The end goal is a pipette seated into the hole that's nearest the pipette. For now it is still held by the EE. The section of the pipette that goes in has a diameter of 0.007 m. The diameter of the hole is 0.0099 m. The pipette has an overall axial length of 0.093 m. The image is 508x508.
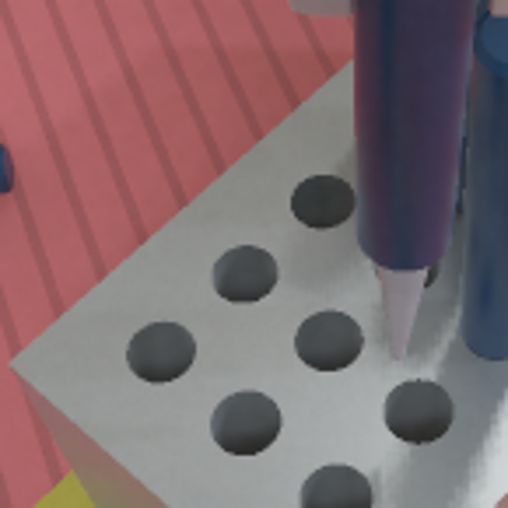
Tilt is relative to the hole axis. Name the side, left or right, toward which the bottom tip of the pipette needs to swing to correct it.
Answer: right
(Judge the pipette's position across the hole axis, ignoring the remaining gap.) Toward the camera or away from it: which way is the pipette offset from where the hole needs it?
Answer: Toward
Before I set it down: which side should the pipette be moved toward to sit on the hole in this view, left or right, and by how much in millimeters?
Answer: Right, 2.4 millimeters
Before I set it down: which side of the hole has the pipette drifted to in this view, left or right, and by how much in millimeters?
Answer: Left, 2.4 millimeters
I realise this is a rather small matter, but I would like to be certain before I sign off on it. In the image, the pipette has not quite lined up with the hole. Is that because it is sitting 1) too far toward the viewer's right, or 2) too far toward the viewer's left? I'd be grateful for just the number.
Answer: 2
